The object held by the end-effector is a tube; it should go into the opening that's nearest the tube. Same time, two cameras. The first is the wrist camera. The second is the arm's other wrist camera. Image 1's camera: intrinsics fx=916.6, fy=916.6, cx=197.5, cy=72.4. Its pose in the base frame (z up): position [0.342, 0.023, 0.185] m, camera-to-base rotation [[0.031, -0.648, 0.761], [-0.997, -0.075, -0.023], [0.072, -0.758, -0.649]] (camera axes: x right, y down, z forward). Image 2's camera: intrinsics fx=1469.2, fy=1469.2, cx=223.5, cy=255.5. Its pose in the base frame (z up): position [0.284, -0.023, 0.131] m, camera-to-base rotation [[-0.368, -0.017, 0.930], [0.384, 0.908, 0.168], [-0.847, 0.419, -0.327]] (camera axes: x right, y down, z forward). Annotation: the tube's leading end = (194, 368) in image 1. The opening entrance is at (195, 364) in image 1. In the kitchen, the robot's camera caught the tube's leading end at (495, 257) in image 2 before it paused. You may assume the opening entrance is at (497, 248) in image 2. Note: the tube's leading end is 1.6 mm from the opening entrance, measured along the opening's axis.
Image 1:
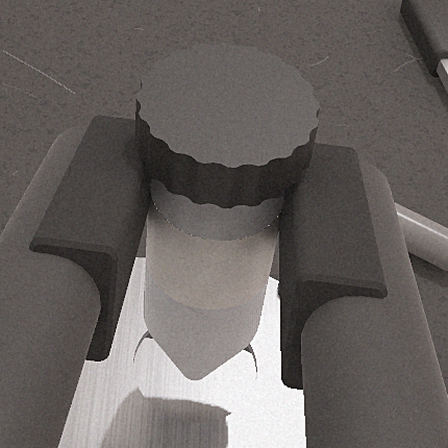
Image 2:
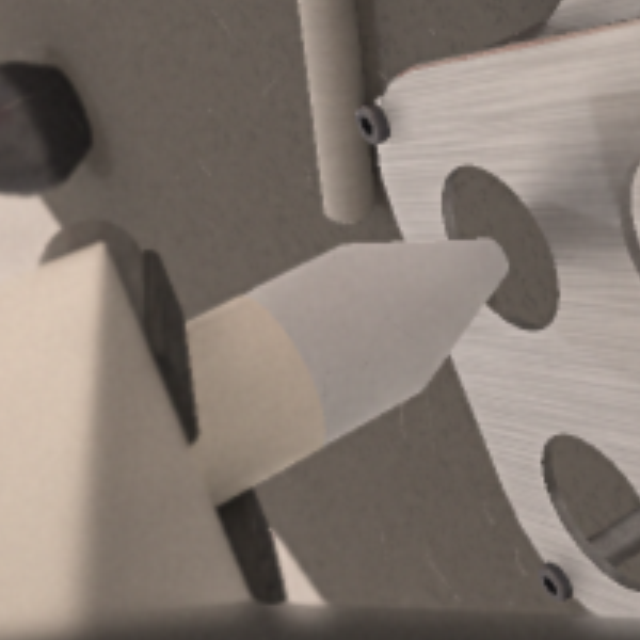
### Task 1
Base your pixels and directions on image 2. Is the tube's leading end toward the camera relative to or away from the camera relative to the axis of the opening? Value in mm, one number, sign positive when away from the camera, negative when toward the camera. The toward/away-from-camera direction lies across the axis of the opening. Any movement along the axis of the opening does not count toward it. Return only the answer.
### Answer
-1.6
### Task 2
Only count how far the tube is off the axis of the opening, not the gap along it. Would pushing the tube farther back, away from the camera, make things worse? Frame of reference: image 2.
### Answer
No
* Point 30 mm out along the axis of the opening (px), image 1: (210, 248)
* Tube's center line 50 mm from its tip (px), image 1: (222, 151)
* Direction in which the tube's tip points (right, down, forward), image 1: [-0.07, 0.76, 0.65]
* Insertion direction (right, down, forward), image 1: [-0.07, 0.76, 0.65]
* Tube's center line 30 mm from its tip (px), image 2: (267, 378)
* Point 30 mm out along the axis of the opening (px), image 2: (273, 368)
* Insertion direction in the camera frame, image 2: [0.85, -0.42, 0.33]
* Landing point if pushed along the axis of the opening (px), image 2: (507, 250)
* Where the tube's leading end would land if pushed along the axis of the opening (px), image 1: (193, 373)
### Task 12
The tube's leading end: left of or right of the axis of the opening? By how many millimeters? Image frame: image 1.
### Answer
Left, 0.1 mm
